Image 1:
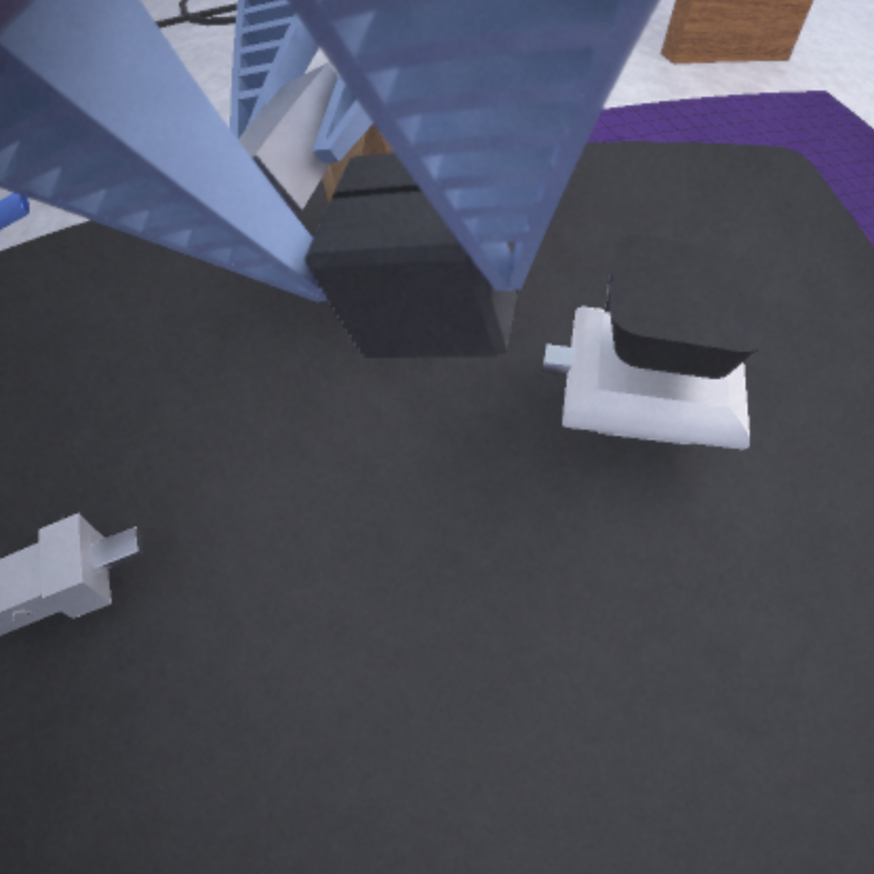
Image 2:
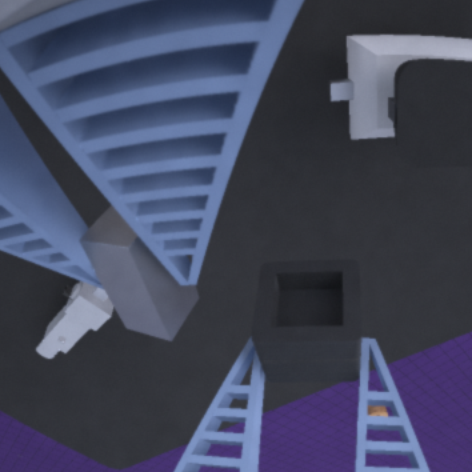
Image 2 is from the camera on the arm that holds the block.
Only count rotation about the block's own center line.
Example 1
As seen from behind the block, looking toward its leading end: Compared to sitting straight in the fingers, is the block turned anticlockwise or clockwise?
clockwise

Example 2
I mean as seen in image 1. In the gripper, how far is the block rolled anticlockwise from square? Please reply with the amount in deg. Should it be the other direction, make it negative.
17.7

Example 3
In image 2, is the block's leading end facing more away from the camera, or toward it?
away

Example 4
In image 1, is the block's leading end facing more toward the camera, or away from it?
toward
